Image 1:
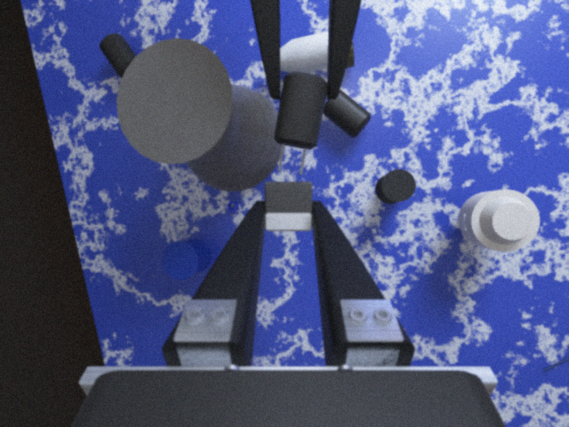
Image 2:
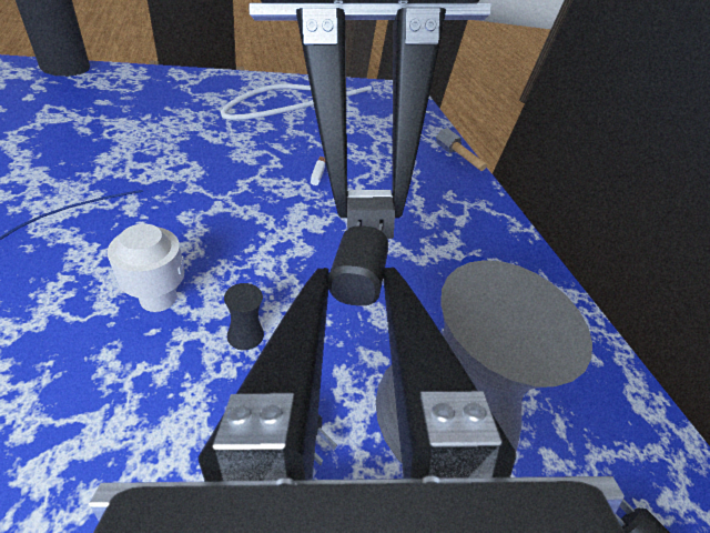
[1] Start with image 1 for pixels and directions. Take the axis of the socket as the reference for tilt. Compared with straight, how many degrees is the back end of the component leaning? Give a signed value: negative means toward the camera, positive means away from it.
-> +3°
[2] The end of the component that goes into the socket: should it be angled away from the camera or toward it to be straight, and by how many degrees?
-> Away from the camera, 3°
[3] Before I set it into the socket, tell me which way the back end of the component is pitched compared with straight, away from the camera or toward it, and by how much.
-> Away from the camera by 3°
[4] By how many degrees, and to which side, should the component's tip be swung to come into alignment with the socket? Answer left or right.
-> 10 degrees, right
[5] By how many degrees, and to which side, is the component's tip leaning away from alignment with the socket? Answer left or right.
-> 10 degrees, left
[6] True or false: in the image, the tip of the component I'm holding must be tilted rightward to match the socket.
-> True
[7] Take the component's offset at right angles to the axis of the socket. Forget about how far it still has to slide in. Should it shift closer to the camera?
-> No
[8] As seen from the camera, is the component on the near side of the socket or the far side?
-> near
